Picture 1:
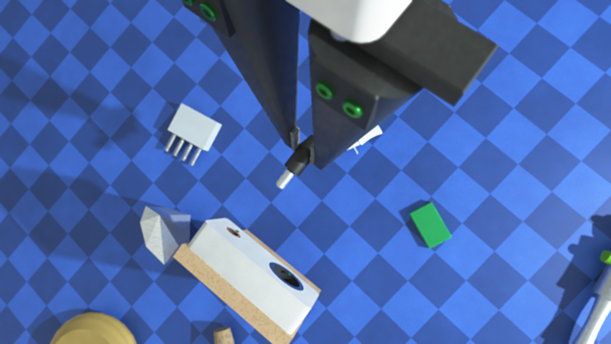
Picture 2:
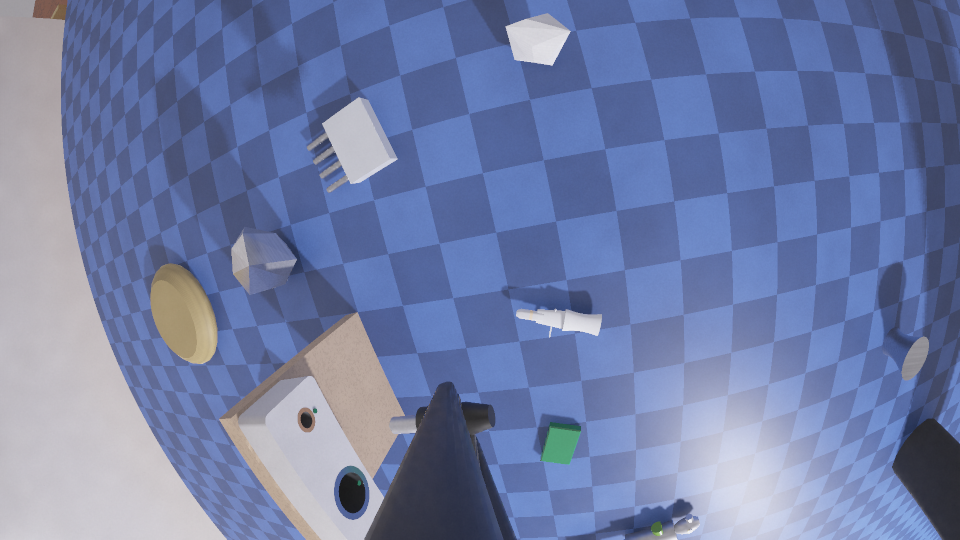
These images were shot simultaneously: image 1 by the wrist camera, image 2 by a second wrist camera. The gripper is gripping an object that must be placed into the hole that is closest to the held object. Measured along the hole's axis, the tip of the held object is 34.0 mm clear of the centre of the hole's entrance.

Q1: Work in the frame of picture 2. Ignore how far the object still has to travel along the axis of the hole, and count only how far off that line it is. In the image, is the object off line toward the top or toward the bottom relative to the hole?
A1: Toward the bottom
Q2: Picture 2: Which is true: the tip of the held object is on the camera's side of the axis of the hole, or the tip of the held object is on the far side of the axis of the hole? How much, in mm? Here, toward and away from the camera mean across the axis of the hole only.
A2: 3 mm to the far side
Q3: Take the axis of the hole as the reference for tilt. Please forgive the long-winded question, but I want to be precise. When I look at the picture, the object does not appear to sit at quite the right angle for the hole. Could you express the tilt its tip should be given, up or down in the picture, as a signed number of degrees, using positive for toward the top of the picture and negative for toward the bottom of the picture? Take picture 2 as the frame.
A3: -2°
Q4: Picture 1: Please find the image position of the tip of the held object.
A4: (278,187)
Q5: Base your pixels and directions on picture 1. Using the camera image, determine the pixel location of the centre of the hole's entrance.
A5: (233,232)
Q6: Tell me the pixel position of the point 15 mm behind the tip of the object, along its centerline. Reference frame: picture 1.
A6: (296,164)
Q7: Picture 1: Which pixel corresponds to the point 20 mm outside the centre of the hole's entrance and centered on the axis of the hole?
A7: (255,202)
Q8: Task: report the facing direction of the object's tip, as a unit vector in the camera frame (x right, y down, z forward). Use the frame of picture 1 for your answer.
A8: [-0.61, 0.79, 0.06]
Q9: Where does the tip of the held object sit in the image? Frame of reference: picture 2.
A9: (392,425)
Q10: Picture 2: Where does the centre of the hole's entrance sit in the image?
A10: (306,420)
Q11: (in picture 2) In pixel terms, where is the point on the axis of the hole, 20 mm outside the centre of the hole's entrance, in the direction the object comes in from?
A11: (349,416)
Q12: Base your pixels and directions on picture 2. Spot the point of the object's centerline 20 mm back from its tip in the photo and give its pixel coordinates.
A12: (451,420)
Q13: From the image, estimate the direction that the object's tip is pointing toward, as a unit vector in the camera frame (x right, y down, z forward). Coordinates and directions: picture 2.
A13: [-0.94, 0.23, 0.26]
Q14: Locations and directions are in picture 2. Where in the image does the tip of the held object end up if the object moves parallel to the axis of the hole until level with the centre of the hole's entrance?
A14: (313,430)
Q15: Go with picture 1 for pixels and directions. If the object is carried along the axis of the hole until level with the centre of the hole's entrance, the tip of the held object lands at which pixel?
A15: (241,238)
